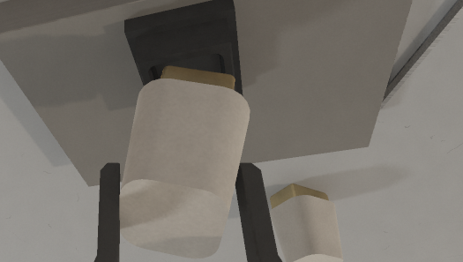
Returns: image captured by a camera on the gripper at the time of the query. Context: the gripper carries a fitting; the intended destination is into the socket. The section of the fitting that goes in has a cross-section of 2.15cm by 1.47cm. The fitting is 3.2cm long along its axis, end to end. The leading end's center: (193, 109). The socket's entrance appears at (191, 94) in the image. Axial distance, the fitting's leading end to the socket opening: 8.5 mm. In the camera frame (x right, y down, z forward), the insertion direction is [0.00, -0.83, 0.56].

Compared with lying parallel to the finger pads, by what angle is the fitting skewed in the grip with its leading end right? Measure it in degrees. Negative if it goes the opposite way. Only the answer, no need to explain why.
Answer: 13.2
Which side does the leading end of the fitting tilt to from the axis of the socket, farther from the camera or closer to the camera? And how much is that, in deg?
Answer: Farther, 14.6°
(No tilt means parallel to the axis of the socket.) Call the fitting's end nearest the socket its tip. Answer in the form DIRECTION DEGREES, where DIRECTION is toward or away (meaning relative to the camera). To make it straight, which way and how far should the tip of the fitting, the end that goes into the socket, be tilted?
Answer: toward 14.6
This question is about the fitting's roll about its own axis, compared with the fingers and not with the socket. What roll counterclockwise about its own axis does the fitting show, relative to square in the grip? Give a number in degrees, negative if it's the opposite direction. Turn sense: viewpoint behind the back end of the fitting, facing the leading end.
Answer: -1.4
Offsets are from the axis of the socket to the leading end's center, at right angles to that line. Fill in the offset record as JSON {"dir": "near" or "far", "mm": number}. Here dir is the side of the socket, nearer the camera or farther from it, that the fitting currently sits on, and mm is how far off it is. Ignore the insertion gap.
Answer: {"dir": "near", "mm": 4.9}
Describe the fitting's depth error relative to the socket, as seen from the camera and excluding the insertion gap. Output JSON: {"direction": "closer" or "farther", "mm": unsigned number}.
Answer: {"direction": "closer", "mm": 4.9}
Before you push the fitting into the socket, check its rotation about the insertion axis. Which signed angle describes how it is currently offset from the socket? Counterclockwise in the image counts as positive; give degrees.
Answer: -15.6°
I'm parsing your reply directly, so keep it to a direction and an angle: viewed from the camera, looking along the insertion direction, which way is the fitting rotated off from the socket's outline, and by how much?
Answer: clockwise 15.6°
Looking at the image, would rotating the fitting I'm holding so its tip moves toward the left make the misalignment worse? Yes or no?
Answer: No
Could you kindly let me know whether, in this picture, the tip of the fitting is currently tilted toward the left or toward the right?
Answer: The tip is tilted toward the right.
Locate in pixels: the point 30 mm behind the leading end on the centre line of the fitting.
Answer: (172, 213)
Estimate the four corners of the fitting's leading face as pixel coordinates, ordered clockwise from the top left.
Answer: (166, 64), (233, 75), (217, 148), (158, 138)
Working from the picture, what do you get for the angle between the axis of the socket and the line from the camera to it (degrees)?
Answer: 48.9°
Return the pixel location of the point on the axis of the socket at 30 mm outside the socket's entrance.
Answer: (204, 206)
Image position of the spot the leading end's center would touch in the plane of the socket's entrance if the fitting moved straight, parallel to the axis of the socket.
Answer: (189, 80)
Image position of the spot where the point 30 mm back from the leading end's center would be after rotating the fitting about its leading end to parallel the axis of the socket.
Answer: (207, 235)
